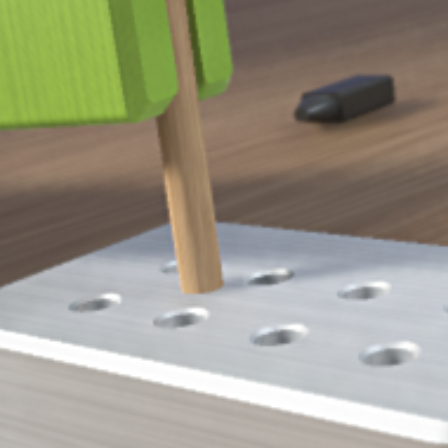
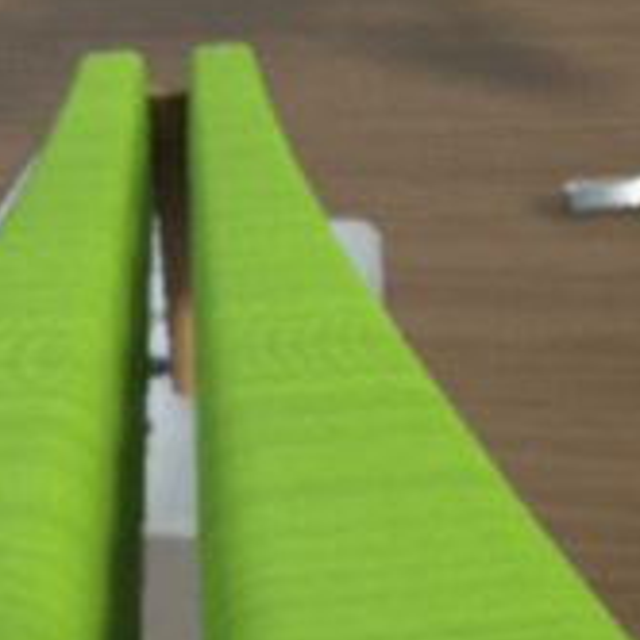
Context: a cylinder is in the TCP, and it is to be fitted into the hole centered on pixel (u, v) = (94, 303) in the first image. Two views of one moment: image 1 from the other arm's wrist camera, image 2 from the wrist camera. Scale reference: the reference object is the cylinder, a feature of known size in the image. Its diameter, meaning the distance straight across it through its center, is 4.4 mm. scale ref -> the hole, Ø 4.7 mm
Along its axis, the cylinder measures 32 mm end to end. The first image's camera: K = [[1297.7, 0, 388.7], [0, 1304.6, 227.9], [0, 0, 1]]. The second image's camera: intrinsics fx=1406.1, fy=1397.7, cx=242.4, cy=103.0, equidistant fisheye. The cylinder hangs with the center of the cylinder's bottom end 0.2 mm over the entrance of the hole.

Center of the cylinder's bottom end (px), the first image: [202, 287]
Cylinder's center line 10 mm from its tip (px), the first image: [189, 192]
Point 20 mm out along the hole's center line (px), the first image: [60, 109]
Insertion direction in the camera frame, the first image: [0.11, 0.96, 0.27]
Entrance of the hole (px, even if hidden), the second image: [257, 429]
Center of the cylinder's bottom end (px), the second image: [193, 386]
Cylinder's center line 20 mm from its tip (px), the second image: [177, 204]
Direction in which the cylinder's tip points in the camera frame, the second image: [0.06, 0.96, 0.29]
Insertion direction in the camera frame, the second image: [0.06, 0.95, 0.30]
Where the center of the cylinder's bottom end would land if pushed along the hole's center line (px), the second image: [193, 387]
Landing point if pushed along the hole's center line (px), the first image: [202, 288]

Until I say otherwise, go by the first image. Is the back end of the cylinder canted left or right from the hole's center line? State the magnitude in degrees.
Right, 0.6°
